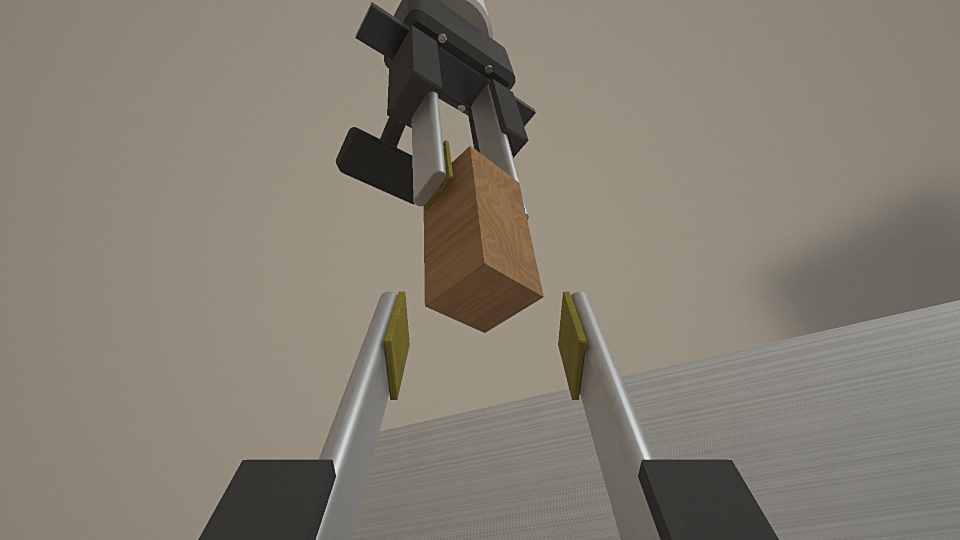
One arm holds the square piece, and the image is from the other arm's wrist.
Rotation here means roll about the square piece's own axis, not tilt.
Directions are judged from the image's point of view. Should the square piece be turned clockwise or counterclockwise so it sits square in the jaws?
counterclockwise
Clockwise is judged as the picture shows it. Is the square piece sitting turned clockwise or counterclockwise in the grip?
clockwise
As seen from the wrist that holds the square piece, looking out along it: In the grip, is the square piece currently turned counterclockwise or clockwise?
counterclockwise
